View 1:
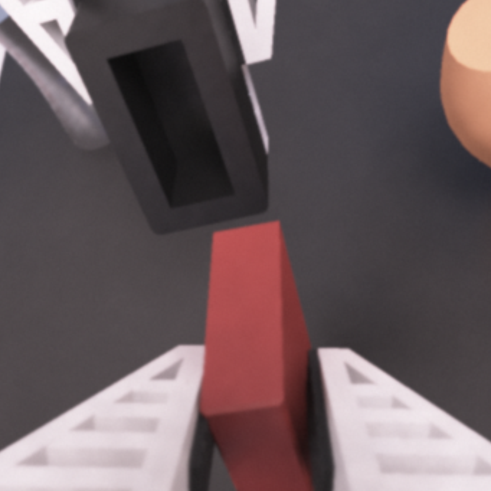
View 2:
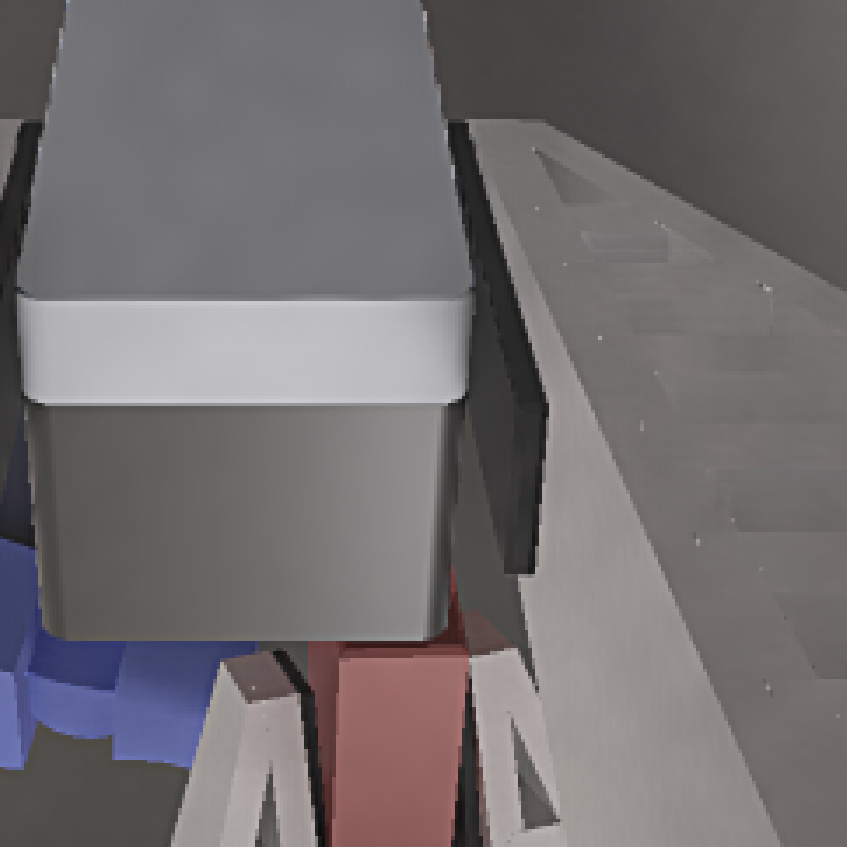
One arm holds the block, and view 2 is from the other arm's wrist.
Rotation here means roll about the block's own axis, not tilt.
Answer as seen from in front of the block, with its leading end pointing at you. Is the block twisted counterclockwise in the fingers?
No
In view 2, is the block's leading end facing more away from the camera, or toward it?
Toward
